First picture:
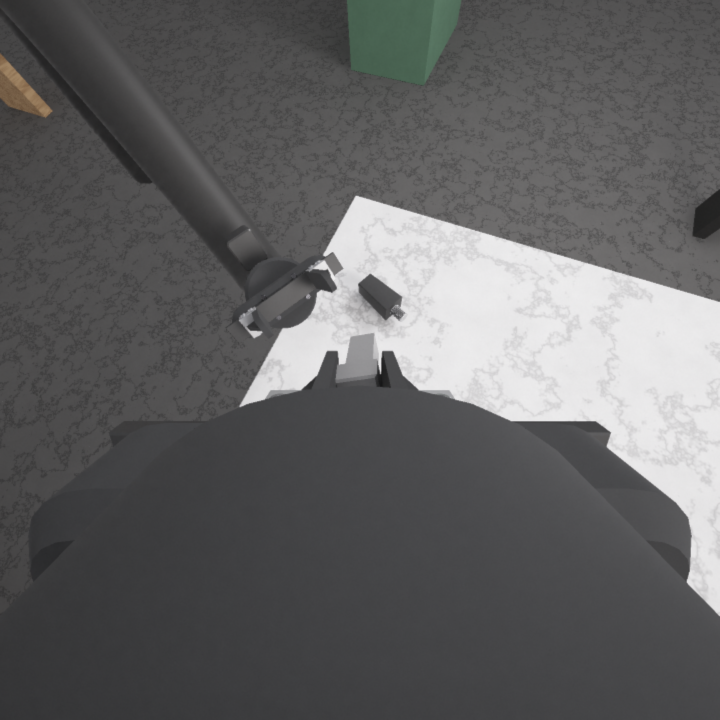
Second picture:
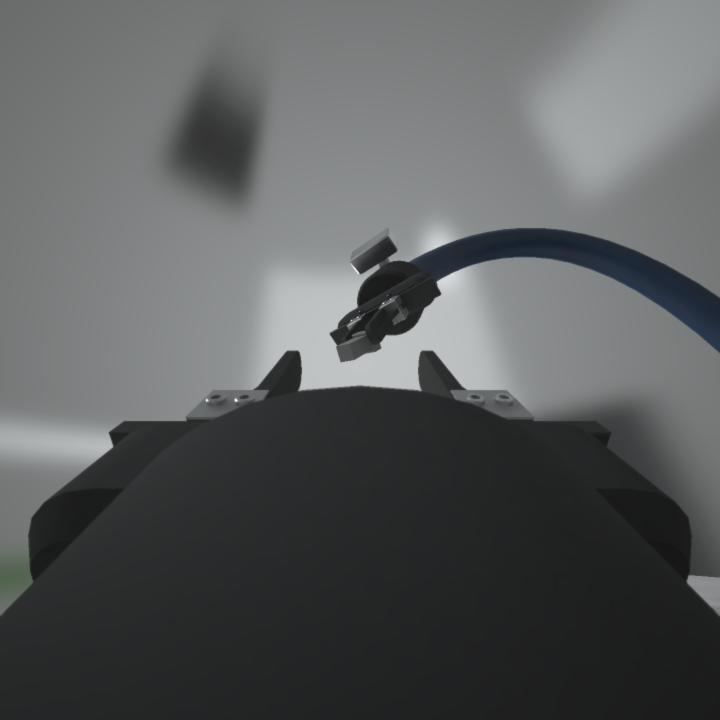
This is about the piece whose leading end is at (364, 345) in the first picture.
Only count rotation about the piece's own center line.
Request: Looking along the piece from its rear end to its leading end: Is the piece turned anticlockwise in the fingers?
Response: Yes
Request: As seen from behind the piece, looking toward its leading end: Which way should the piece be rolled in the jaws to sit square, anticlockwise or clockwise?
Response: Clockwise
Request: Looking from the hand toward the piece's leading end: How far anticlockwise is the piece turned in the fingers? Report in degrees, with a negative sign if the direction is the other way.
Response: 13
